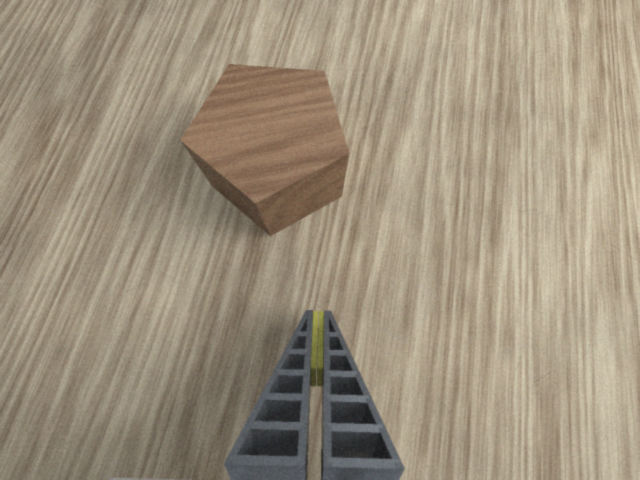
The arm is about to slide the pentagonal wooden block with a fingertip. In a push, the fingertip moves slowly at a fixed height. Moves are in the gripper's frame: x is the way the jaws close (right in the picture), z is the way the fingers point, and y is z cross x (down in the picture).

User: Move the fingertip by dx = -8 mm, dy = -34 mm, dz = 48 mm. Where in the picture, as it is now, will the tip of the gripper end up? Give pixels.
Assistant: (304, 193)

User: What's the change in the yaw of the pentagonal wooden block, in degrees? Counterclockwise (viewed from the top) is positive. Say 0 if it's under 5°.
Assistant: 7
